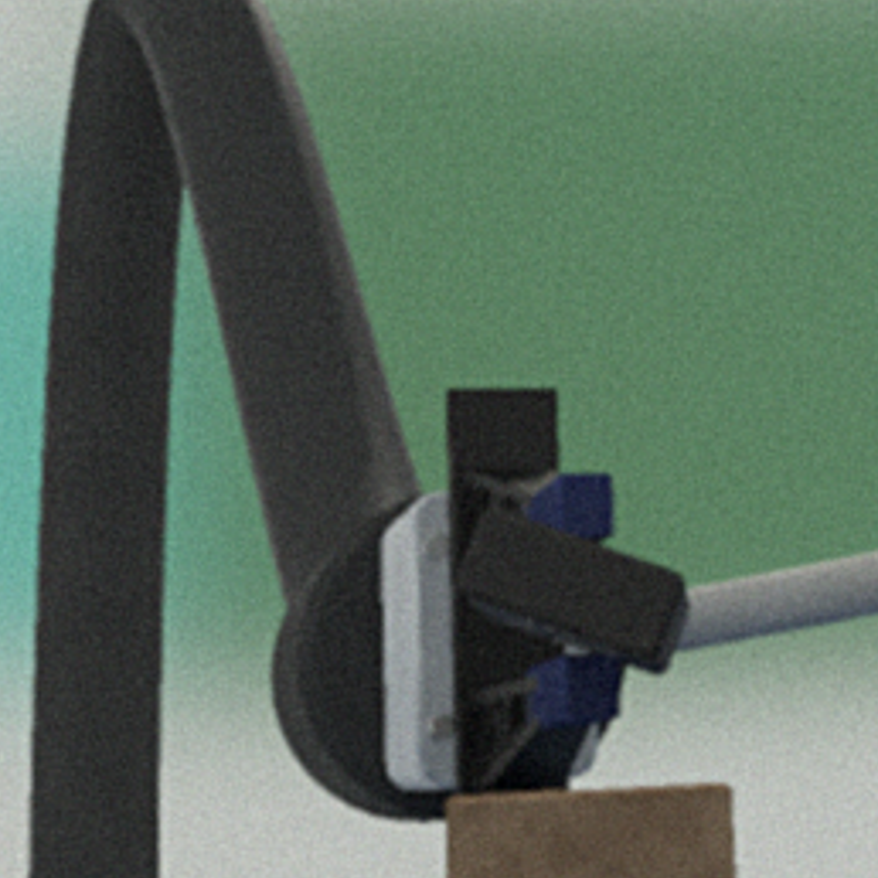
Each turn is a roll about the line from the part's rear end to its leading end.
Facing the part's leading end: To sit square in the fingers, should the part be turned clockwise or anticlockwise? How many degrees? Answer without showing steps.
anticlockwise, 22.5 degrees
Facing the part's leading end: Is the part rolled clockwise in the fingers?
yes
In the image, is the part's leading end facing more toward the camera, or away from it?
toward
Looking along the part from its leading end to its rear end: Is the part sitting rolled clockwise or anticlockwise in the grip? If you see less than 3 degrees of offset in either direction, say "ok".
clockwise
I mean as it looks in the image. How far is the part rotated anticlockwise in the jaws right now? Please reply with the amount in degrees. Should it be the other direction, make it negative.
-22.5
